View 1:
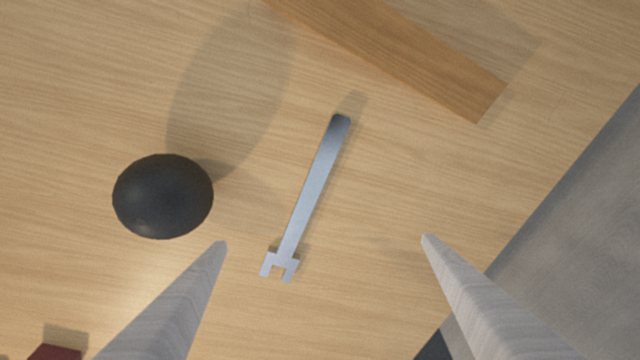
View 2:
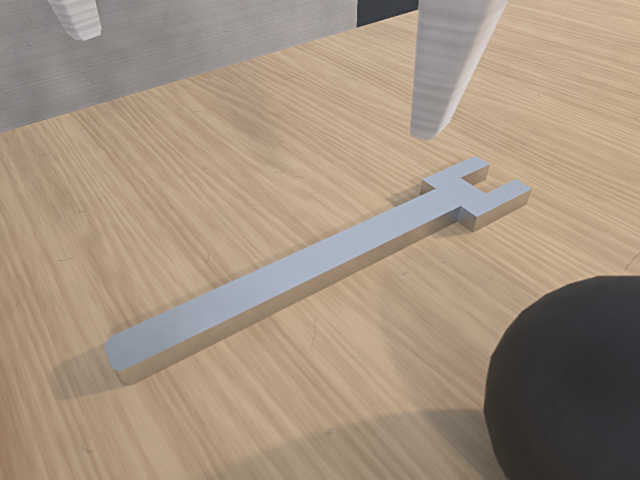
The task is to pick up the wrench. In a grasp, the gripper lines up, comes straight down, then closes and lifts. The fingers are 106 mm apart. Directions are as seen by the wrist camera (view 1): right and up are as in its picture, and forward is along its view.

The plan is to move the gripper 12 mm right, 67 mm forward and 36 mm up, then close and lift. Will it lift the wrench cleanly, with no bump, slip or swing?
No

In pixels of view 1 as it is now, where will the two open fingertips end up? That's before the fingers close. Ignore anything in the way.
(272, 178) and (402, 174)

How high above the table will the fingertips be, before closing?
7 mm

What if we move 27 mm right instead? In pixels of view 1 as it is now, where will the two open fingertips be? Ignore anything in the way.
(276, 245) and (471, 238)

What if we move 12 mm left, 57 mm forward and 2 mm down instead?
(239, 227) and (376, 222)
